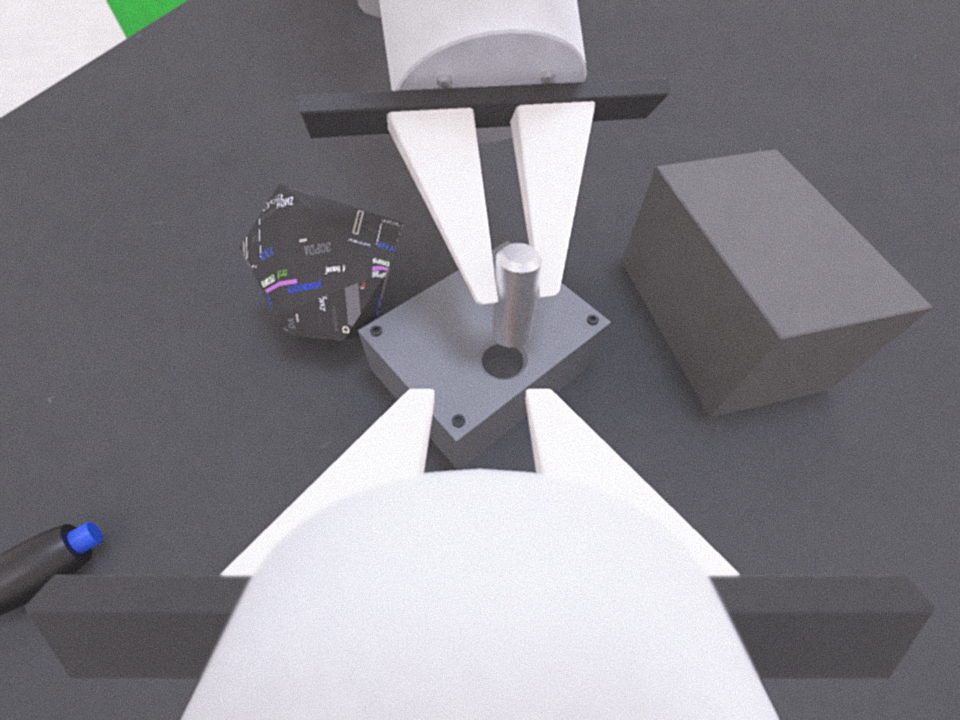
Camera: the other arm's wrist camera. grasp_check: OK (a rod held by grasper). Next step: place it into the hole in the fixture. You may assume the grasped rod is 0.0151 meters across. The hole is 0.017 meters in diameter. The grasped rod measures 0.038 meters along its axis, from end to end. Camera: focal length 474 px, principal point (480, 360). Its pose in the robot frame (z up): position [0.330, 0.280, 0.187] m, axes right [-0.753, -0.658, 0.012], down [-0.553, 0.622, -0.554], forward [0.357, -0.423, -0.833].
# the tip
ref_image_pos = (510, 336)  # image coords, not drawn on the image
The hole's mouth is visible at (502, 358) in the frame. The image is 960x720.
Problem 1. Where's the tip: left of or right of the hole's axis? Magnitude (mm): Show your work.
Tip at (510, 336), hole at (502, 358)
Gap along the axis ≈ 10.6 mm
Pushed straight in, it lands at (508, 352)
Its miss has a component of 5.3 px right
Scale that way ≈ 2.5 px/mm
Offset = 5.3 / 2.5 = 2.1 mm
So: right, 2.1 mm

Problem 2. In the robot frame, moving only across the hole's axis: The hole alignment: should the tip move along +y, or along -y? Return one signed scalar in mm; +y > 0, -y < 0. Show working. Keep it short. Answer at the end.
Move right ≈ -2.1 mm, along [-0.82, -0.57, 0.00]
Move farther from the camera ≈ -3.2 mm, along [0.57, -0.82, 0.00]
y: -2.1 × -0.57 + -3.2 × -0.82 = 3.8 mm
So: +3.8

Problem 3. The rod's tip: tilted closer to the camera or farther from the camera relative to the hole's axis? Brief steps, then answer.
If it were straight, the rod would be seen about 37° from end-on
It's seen about 45° from end-on
Its upper end leans 45 - 37 = 8° farther from the camera, so its tip points closer to the camera
So: closer

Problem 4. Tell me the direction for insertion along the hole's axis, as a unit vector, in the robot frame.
[0.00, 0.00, -1.00]

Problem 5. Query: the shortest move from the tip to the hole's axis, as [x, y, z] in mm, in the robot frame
[-0.1, 3.8, 0.0]

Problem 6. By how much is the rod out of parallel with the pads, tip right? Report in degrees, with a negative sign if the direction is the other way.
0

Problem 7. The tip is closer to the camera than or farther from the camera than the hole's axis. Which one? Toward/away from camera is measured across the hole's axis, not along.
farther

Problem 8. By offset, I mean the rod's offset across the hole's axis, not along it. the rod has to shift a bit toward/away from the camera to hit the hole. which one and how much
toward, 3.2 mm

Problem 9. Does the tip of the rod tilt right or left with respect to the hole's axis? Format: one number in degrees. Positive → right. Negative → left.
0
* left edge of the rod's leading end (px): (496, 335)
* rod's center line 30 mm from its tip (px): (517, 273)
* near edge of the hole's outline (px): (500, 376)
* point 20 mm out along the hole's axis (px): (505, 328)
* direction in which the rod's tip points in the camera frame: [-0.03, 0.67, 0.74]
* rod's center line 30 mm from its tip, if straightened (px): (516, 283)
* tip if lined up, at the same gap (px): (504, 343)
